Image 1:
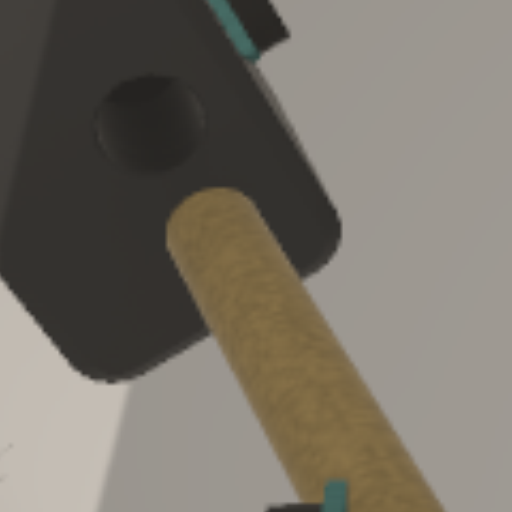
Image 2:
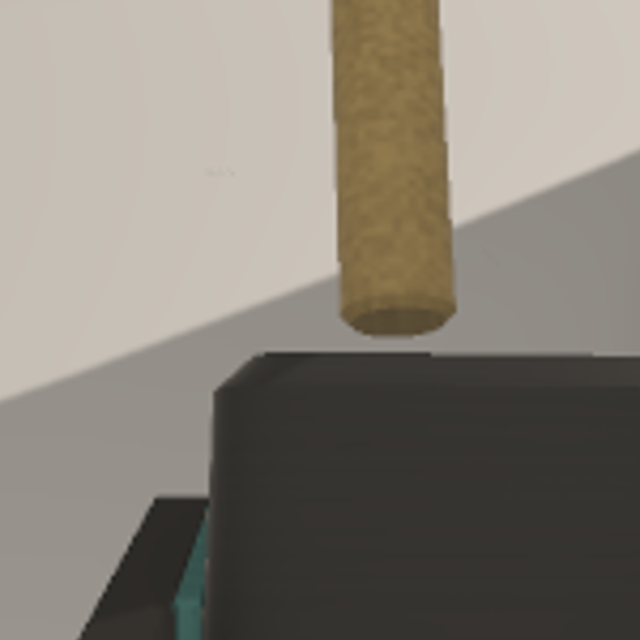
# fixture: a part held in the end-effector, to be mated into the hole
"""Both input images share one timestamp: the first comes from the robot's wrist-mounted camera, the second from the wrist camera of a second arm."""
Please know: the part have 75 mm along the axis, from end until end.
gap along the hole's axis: 7.1 mm
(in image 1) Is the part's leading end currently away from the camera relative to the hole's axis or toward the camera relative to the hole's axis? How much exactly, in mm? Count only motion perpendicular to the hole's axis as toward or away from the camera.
away, 9.0 mm
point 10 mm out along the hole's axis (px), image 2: [397, 263]
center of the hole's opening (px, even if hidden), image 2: [394, 394]
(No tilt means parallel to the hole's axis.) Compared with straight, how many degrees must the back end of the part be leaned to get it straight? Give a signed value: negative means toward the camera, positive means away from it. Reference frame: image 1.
-7°
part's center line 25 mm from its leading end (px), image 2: [386, 48]
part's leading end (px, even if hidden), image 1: [210, 226]
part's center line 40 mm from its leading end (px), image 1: [348, 465]
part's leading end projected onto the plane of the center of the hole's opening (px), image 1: [200, 197]
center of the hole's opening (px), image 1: [151, 127]
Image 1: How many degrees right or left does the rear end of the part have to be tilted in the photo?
6° left.
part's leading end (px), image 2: [398, 322]
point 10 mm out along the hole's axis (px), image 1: [164, 165]
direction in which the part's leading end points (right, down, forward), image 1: [-0.44, -0.52, 0.73]
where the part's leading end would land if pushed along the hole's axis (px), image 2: [396, 409]
